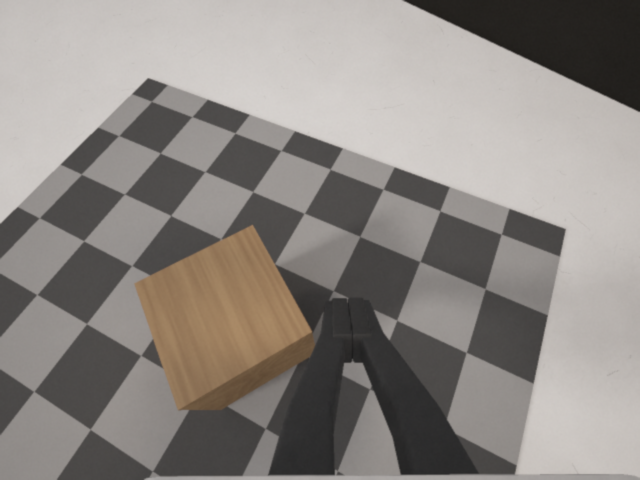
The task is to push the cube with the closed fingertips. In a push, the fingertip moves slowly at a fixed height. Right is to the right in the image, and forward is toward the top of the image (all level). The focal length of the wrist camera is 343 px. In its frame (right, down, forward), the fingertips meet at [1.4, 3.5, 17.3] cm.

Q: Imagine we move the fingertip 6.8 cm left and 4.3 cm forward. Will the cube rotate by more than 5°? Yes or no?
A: Yes

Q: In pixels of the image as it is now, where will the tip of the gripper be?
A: [224, 235]

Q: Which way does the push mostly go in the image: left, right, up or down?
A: left

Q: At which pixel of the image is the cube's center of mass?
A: [236, 322]
